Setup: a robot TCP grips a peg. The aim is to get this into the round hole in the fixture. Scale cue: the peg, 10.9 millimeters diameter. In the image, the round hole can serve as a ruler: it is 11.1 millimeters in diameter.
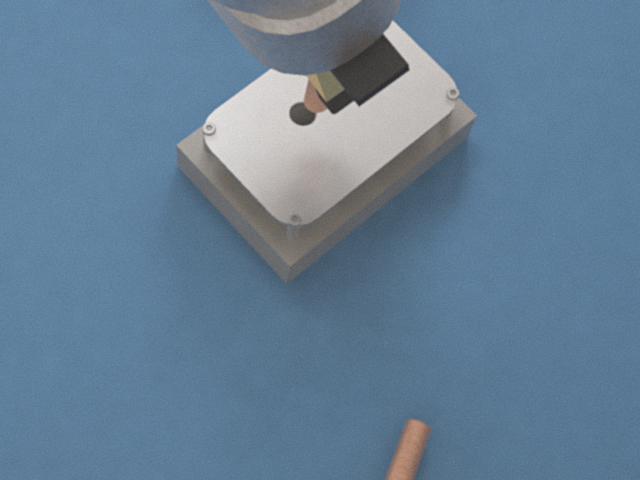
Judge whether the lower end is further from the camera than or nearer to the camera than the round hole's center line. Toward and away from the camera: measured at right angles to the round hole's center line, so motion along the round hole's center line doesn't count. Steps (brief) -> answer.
Lower end at [316, 101], round hole at [302, 113]
Gap along the axis ≈ 25.1 mm
Pushed straight in, it lands at [311, 130]
Its miss has a component of 14.8 px nearer to the camera
Scale that way ≈ 2.1 px/mm
Offset = 14.8 / 2.1 = 7.0 mm
=> nearer
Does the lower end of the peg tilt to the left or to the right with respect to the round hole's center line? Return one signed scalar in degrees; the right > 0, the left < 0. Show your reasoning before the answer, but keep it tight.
Lower end at [316, 101]
10 mm back along its center line: [319, 90]
If it were straight, that would be at [318, 89]
The difference has a component of 1.0 px to the right
At about 2.53 px/mm, that's 1.0 / 2.53 = 0.4 mm
Its back end leans asin(0.4 / 10) = 2° that way, so its lower end points to the left
=> -2
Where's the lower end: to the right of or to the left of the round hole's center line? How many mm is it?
4.9 mm right
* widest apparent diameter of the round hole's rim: 26 px
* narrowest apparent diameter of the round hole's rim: 23 px
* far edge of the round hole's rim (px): [304, 102]
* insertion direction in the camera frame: [-0.08, 0.39, 0.92]
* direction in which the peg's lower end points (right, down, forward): [-0.11, 0.33, 0.94]
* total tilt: 4°
